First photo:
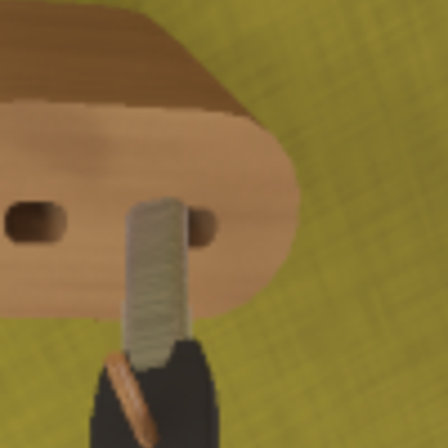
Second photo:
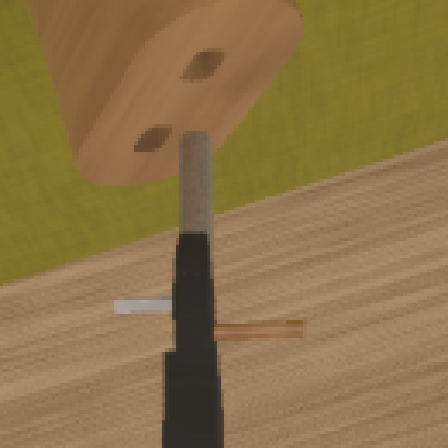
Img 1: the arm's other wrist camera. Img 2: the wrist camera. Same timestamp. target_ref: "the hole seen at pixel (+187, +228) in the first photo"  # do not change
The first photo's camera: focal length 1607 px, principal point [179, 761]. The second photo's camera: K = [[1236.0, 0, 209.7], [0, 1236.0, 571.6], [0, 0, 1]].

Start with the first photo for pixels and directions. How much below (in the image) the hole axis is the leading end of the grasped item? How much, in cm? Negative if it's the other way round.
-0.3

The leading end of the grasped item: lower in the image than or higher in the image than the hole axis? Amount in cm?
higher, 0.3 cm

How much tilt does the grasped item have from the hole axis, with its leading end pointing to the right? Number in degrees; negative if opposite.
16

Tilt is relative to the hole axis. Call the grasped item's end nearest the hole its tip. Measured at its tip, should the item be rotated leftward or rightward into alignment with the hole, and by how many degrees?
Leftward, 16°

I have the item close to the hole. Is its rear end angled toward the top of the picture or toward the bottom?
Bottom

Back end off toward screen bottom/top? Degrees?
Toward screen bottom, 21°

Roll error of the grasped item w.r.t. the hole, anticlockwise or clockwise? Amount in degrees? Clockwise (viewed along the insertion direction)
anticlockwise, 26°

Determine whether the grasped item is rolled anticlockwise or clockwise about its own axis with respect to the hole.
anticlockwise

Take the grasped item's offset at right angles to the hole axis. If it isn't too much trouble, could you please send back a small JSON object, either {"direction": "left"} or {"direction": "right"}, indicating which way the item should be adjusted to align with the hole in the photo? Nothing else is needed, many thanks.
{"direction": "right"}

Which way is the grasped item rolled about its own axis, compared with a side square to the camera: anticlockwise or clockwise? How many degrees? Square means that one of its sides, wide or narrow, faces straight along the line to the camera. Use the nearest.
anticlockwise, 16°

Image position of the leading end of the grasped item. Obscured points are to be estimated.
[157, 214]

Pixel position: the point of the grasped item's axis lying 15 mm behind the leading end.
[156, 348]

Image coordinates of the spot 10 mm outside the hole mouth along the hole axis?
[221, 272]

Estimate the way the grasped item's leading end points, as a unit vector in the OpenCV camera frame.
[0.00, -0.88, 0.48]

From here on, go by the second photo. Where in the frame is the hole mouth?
[153, 138]

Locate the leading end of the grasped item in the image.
[196, 148]

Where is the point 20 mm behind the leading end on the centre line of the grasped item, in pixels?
[195, 287]

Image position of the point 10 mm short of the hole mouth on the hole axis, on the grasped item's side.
[178, 220]

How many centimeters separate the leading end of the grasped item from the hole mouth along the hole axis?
0.4 cm

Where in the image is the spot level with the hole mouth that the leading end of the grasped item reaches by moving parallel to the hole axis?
[186, 117]

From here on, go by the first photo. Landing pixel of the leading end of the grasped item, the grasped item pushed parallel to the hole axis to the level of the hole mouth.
[145, 199]
